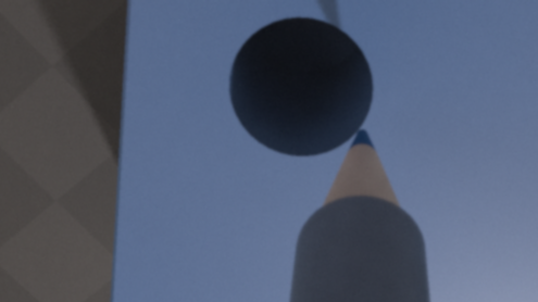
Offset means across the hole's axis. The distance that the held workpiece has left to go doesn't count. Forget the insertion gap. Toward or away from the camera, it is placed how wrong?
Too far away from the camera
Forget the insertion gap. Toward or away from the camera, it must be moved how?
Toward the camera
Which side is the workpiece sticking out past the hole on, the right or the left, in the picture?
right
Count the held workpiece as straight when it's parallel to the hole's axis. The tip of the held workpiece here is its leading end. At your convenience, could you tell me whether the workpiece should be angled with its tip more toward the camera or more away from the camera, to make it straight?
Away
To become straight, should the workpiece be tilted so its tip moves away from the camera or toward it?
It should be tilted so its tip moves away from the camera.
